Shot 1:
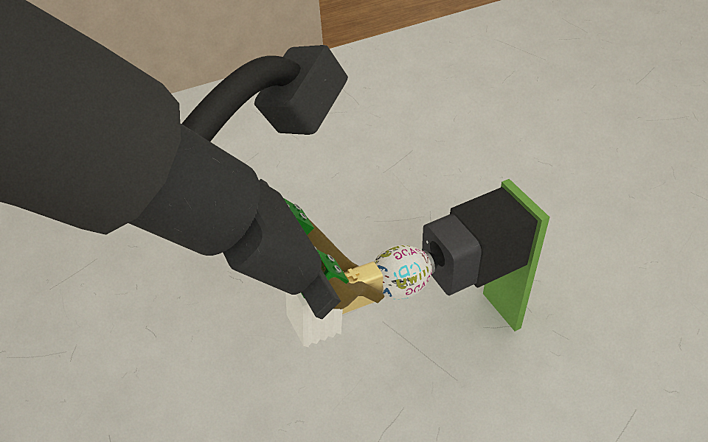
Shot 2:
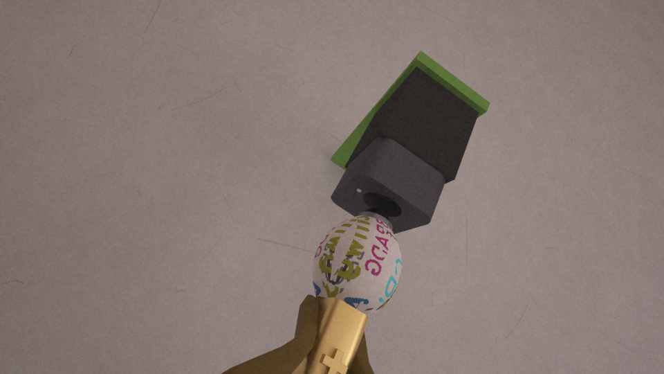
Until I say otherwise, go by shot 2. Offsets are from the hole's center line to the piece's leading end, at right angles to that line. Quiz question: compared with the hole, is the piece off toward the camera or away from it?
Away from it
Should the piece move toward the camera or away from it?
toward
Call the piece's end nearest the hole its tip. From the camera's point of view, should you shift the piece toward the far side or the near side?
The near side
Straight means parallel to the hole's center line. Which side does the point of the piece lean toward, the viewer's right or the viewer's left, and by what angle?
The viewer's left, 2°
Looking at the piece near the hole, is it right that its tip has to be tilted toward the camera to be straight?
Yes
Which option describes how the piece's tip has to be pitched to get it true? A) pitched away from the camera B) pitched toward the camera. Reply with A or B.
B
